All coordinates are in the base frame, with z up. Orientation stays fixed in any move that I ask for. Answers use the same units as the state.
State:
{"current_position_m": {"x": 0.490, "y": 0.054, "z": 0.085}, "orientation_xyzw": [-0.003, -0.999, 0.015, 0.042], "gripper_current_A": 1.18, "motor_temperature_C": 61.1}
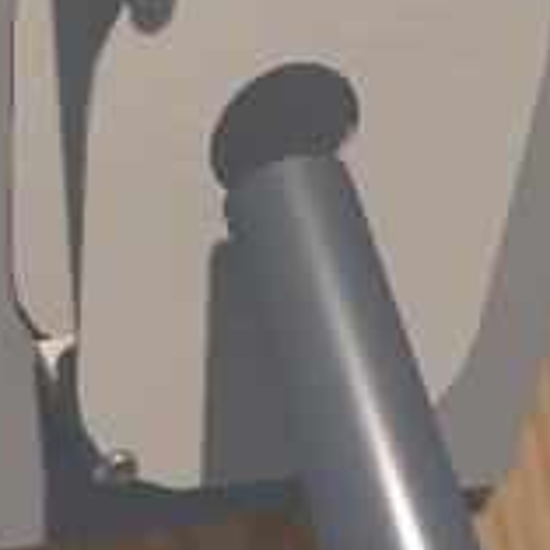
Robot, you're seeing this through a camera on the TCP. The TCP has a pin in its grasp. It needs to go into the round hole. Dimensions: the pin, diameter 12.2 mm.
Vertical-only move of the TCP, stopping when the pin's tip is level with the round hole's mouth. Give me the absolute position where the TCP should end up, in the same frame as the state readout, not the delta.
{"x": 0.490, "y": 0.054, "z": 0.081}

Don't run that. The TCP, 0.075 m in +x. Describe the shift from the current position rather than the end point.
{"x": 0.075, "y": 0.000, "z": 0.000}
